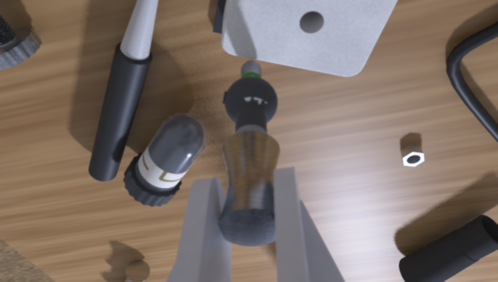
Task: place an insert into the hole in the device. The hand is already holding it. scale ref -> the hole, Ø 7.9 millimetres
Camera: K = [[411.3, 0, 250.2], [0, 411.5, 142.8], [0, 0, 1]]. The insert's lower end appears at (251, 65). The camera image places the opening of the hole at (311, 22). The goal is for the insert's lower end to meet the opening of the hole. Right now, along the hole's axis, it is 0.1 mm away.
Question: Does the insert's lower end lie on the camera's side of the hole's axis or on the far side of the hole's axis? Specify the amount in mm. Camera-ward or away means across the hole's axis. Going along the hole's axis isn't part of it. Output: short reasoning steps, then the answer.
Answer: Tip at (251, 65), hole at (311, 22)
Gap along the axis ≈ 0.1 mm
Pushed straight in, it lands at (251, 65)
Its miss has a component of 35.4 px away from the camera
Scale that way ≈ 2.59 px/mm
Offset = 35.4 / 2.59 = 13.7 mm
Final answer: 13.7 mm to the far side
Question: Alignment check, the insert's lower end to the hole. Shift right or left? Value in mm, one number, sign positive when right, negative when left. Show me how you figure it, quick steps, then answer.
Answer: Tip at (251, 65), hole at (311, 22)
Gap along the axis ≈ 0.1 mm
Pushed straight in, it lands at (251, 65)
Its miss has a component of 64.1 px left
Scale that way ≈ 3.0 px/mm
Offset = 64.1 / 3.0 = 21.4 mm
Final answer: 21.4
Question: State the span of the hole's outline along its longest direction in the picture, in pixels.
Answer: 25
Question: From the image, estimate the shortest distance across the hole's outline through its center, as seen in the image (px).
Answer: 22
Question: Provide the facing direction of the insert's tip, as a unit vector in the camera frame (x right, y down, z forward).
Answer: [0.00, -0.71, 0.70]
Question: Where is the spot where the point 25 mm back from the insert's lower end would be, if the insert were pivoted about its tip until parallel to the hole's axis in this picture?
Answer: (251, 112)
